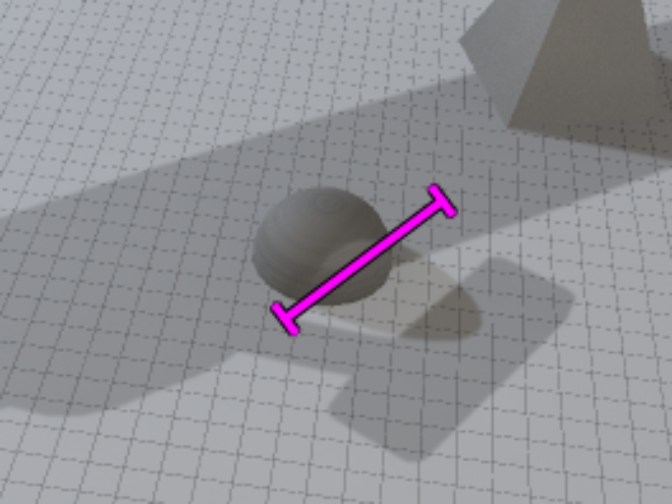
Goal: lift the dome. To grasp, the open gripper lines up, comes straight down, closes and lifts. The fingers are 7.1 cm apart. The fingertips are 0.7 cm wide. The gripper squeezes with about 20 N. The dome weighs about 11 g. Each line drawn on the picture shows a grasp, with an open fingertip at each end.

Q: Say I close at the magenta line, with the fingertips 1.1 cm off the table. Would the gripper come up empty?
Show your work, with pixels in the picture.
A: Open fingertips: (284, 318) and (442, 200)
Way in: clear.
The fingers overlap it by 0.5 cm from their tips.
They meet a corner or a slope.
That's too steep for friction to hold.
Answer: Yes
